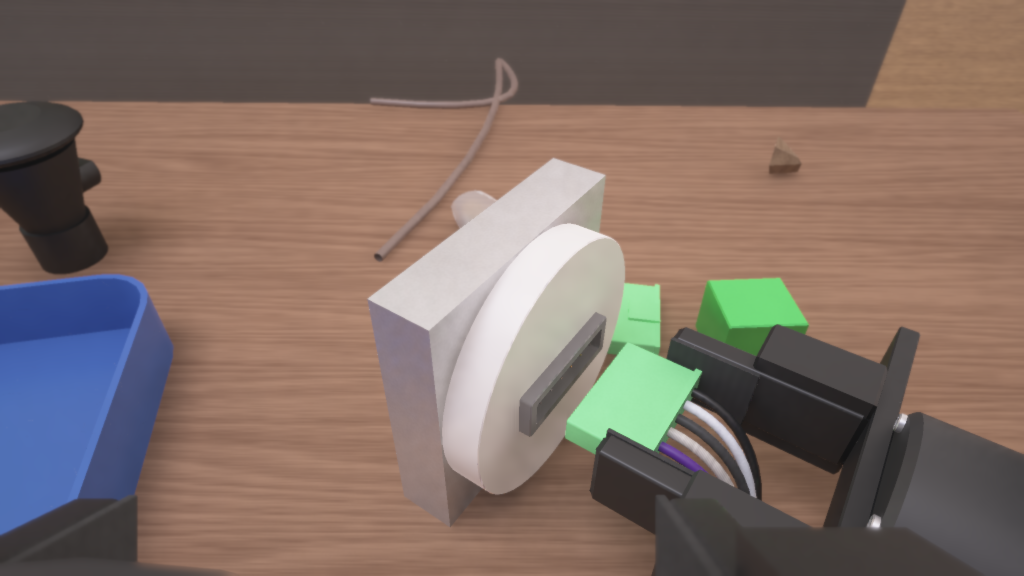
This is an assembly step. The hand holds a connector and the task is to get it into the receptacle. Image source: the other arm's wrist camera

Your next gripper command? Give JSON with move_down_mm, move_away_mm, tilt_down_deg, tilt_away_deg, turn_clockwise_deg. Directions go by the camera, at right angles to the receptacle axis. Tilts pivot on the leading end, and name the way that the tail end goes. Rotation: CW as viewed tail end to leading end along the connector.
{"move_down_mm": 0.0, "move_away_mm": 0.0, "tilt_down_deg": 0, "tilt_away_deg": 0, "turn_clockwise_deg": 0}

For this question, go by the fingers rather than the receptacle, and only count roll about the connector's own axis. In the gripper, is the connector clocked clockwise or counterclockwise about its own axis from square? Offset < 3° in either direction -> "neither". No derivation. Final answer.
neither
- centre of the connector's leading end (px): [597, 387]
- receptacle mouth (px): [570, 374]
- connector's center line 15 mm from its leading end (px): [642, 409]
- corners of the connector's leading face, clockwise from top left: [627, 340], [624, 359], [564, 439], [566, 420]
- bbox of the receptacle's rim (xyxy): [536, 327, 602, 425]
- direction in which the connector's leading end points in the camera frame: [-0.82, -0.37, 0.43]
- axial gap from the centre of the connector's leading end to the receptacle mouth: 9.6 mm
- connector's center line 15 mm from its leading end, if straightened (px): [642, 409]
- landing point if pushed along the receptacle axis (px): [570, 374]
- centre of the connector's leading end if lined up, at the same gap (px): [597, 387]
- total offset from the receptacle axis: 0.0 mm
